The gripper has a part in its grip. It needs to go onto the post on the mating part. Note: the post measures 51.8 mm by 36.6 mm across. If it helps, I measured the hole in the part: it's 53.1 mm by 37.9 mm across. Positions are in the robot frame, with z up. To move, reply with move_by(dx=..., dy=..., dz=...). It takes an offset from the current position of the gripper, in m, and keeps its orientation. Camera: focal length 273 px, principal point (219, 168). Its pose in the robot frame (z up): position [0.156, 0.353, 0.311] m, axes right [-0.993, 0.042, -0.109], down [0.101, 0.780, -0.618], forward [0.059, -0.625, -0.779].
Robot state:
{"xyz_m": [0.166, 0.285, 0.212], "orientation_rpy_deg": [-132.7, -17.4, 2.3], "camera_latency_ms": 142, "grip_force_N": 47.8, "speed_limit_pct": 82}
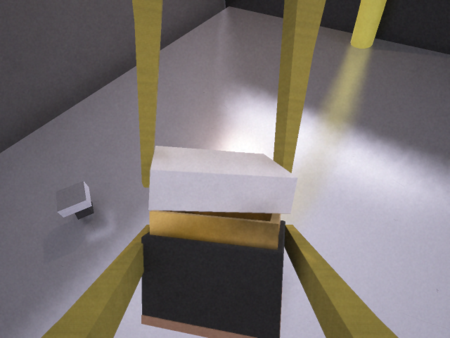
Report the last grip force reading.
47.8 N

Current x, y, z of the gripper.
[0.166, 0.285, 0.212]

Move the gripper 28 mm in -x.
move_by(dx=-0.028, dy=0.000, dz=0.000)
